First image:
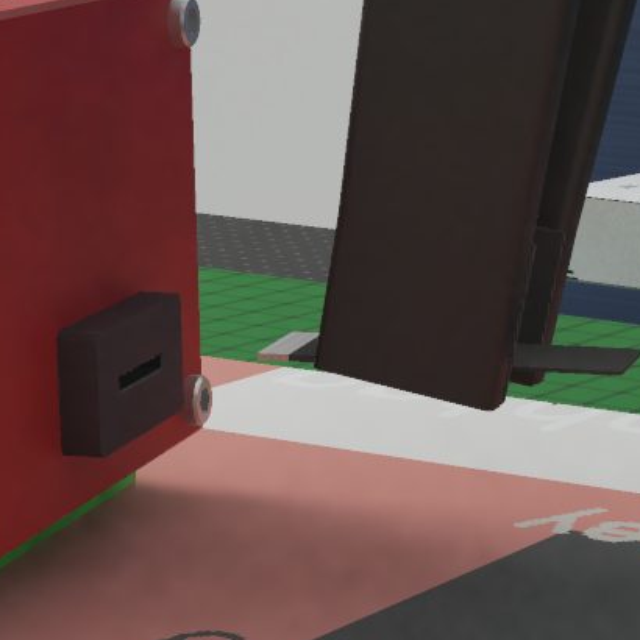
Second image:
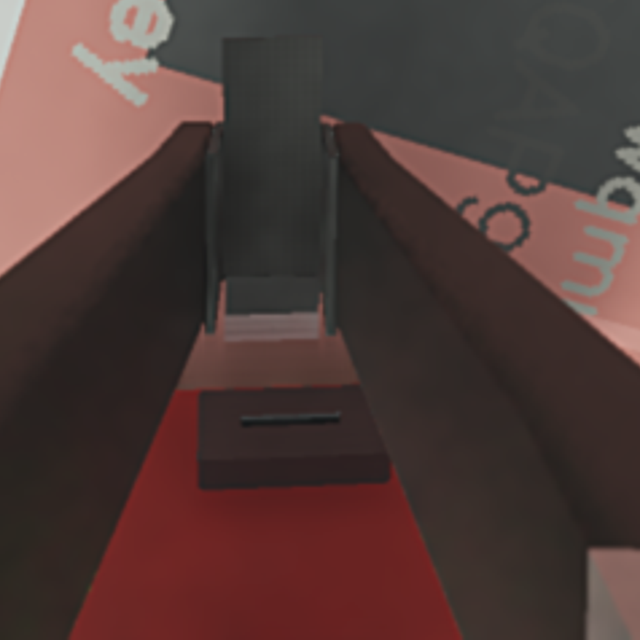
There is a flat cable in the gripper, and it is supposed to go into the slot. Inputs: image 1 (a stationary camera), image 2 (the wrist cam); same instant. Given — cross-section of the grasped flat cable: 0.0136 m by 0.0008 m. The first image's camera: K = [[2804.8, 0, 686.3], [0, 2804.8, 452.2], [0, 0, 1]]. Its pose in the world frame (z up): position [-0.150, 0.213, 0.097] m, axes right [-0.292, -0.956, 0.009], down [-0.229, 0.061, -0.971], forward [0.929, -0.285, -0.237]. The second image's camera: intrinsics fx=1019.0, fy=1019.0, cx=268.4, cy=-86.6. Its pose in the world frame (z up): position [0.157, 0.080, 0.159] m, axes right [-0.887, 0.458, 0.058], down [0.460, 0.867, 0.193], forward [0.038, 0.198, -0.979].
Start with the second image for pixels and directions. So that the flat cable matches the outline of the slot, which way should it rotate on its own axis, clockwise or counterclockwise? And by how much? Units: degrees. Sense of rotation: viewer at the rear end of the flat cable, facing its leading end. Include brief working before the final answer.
Across its leading end, its midline runs from [224, 339] to [318, 336]
Matched to the slot, that would run from [224, 339] to [318, 336]
So it's rolled about 0°
So: 0 deg
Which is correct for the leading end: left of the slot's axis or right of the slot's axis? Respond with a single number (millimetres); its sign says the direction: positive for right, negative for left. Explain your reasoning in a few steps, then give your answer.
Leading end at [271, 338], slot at [291, 420]
Gap along the axis ≈ 16.2 mm
Pushed straight in, it lands at [271, 437]
Its miss has a component of 19.9 px left
Scale that way ≈ 6.72 px/mm
Offset = 19.9 / 6.72 = 3.0 mm
So: -3.0
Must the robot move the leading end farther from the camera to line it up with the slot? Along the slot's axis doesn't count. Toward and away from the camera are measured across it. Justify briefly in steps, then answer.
The second image: leading end at [271, 338], slot at [291, 420]
The first image: leading end at [275, 345], slot at [142, 372]
Let g be the gap along the axis, d the offset away from the second image's camera, and s the offset to the right in the second image
s ≈ -3.0 mm
In the second image it looks 10.5 mm out along the axis: 0.79 g + 0.61 d + 0.01 s = 10.5
In the first image it looks -4.2 mm across the axis (down is positive): 0.99 d + 0.15 s = -4.2
Solving: g = 16.3 mm, d = -3.8 mm
So: yes
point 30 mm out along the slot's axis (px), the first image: [375, 384]
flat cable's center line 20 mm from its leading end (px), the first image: [431, 352]
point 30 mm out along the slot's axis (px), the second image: [292, 237]
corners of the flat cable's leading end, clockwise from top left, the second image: [224, 337], [318, 334], [318, 338], [224, 341]
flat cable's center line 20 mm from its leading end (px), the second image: [271, 209]
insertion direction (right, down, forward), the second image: [0.00, 0.98, 0.19]
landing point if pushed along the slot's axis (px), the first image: [150, 339]
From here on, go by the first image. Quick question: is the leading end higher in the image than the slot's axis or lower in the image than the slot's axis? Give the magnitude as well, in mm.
4.2 mm higher
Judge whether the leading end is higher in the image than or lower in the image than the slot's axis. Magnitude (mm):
4.2 mm higher
